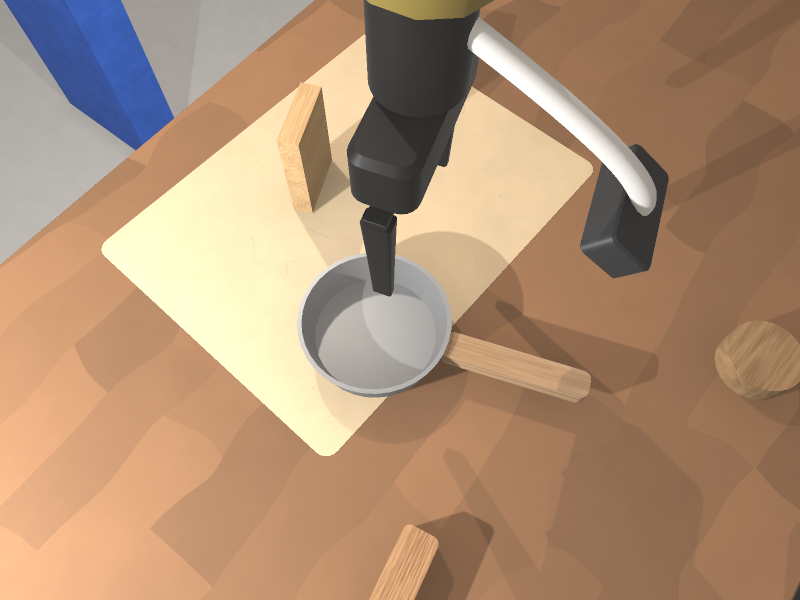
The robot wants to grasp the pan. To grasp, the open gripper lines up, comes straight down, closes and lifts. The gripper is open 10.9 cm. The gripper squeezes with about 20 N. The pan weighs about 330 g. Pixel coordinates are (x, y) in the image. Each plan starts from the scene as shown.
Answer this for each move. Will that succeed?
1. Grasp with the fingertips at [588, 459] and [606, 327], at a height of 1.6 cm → No.
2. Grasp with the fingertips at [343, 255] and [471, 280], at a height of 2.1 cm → No.
